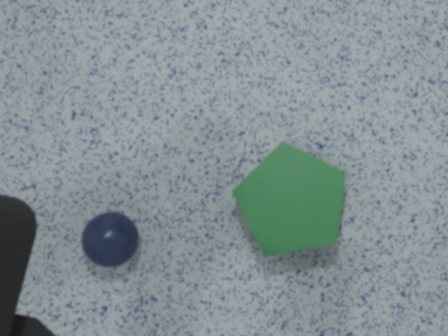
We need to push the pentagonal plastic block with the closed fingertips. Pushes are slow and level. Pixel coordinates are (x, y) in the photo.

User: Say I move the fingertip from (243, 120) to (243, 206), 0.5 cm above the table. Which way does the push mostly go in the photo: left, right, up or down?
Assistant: down

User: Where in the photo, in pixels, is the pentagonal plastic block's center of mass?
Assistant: (292, 202)

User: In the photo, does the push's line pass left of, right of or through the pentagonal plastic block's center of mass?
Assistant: Left of it

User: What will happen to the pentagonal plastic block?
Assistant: It slides, and turns counterclockwise by about 35° (seen from above).
